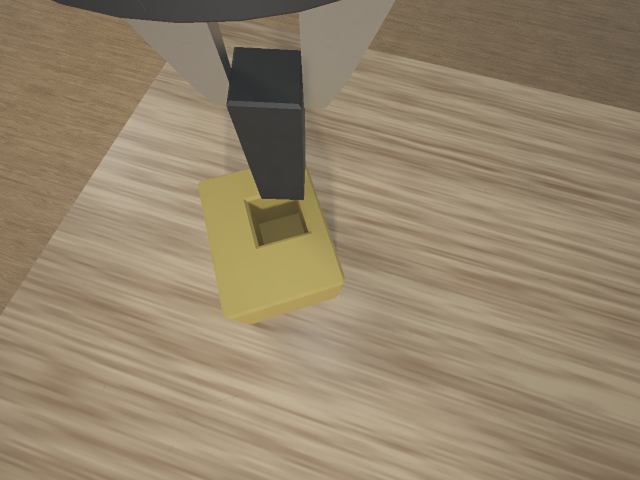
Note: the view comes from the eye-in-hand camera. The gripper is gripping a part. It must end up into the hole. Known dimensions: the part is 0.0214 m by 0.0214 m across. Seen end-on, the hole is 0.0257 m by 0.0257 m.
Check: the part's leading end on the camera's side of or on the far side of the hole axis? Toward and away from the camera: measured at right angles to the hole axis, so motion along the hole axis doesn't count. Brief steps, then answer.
Bottom at (284, 181), hole at (277, 215)
Gap along the axis ≈ 4.0 mm
Pushed straight in, it lands at (284, 184)
Its miss has a component of 28.0 px away from the camera
Scale that way ≈ 1.73 px/mm
Offset = 28.0 / 1.73 = 16.2 mm
Answer: Far side
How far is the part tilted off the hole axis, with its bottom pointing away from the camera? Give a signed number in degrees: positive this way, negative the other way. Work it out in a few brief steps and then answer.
If it were straight, the part would be seen about 31° from end-on
It's seen about 28° from end-on
Its back end leans 31 - 28 = 3° towards the camera, so its bottom points away from the camera
Answer: 3
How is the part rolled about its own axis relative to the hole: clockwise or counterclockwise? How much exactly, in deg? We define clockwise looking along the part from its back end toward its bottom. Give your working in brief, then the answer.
Across its bottom, its midline runs from (265, 180) to (302, 181)
Matched to the hole, that would run from (265, 185) to (302, 176)
So it's rolled about 18° clockwise
Answer: Clockwise, 18°
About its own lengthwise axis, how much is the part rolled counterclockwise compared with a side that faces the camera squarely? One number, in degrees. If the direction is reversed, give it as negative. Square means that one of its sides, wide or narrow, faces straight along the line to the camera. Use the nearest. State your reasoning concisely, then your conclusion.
Across its bottom, its midline runs from (265, 180) to (302, 181)
Square to the camera, that would run from (265, 183) to (302, 178)
So it's rolled about 12° clockwise
Answer: -12
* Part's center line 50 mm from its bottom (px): (272, 113)
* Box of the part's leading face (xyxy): [263, 163, 303, 199]
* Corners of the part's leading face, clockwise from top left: (266, 163), (303, 164), (302, 199), (263, 197)
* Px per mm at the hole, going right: 2.0
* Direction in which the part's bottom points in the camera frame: [-0.04, 0.27, 0.96]
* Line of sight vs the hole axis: 25°
